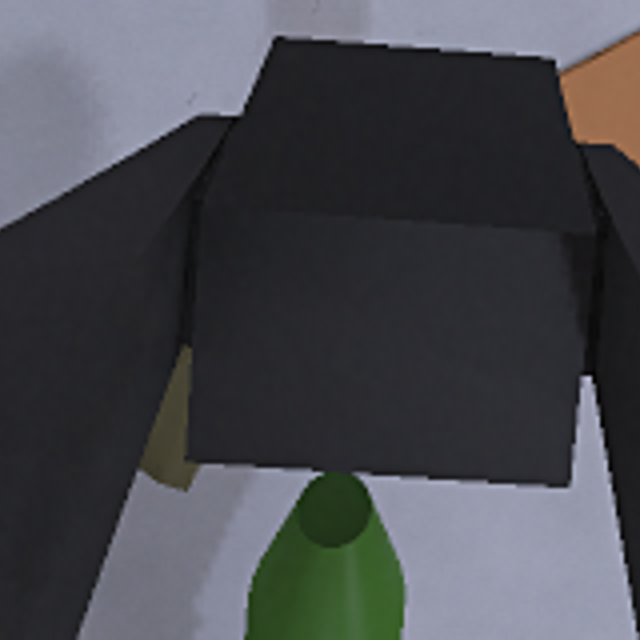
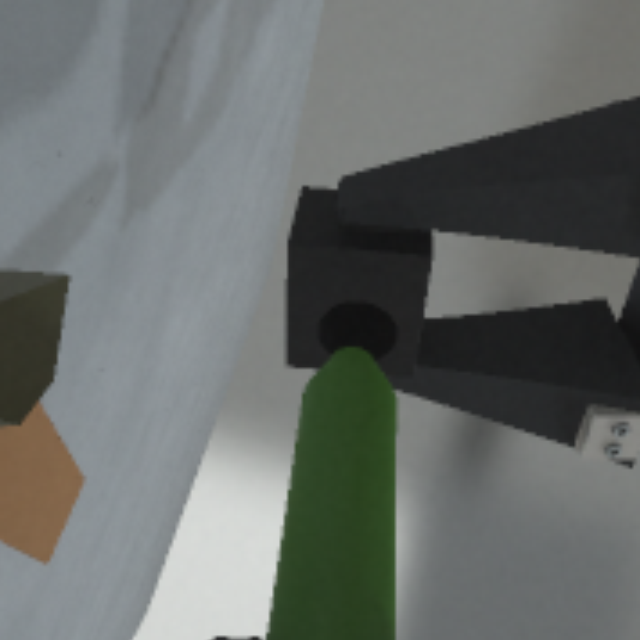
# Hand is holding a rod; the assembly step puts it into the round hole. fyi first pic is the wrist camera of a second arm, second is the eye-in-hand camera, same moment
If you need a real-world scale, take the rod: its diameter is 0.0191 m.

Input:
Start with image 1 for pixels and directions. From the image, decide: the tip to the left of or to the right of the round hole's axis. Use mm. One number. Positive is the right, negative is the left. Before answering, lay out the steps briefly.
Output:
Tip at [334, 507], round hole at [434, 348]
Gap along the axis ≈ 22.0 mm
Pushed straight in, it lands at [348, 339]
Its miss has a component of 86.3 px to the left
Scale that way ≈ 8.4 px/mm
Offset = 86.3 / 8.4 = 10.3 mm
Answer: -10.3

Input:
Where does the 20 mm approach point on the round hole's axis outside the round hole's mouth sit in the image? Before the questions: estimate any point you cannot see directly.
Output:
[420, 502]

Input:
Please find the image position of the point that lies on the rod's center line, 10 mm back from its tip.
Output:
[328, 583]

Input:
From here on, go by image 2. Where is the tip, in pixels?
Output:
[352, 362]

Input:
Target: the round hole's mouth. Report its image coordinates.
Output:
[357, 333]

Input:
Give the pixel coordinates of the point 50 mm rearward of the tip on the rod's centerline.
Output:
[336, 572]

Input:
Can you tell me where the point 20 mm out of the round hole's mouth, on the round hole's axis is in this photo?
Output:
[352, 390]

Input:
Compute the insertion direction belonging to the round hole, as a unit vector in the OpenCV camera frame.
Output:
[0.04, -0.58, 0.81]

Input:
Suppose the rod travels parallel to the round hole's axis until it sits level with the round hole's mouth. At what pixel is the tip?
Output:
[358, 300]
